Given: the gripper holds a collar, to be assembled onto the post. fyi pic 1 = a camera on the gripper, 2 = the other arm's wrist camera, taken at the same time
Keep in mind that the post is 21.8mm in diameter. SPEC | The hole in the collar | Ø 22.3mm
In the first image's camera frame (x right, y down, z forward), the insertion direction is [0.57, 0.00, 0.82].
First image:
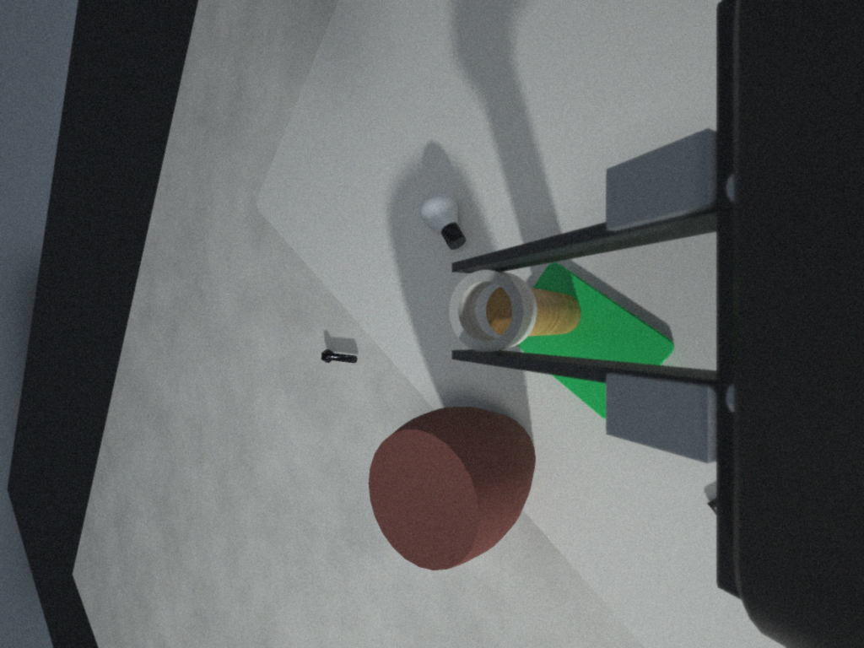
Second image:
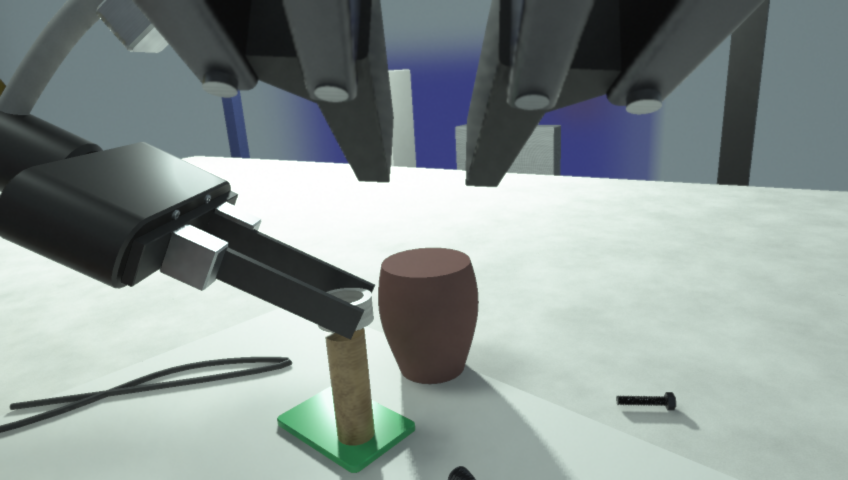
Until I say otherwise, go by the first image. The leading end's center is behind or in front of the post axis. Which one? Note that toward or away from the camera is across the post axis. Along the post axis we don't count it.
Behind
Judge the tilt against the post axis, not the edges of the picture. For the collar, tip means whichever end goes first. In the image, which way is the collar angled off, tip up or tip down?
Tip up
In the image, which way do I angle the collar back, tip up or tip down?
Tip down
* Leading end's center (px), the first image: (500,310)
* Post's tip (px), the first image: (509,310)
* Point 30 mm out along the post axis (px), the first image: (473,308)
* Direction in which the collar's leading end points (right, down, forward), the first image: [0.56, -0.05, 0.83]
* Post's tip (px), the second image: (344,332)
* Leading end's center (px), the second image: (345,321)
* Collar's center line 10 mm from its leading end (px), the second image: (343,304)
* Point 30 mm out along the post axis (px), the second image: (339,280)
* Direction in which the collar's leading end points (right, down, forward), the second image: [0.07, 0.97, 0.25]
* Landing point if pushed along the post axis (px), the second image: (347,331)
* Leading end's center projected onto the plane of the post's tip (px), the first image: (506,310)
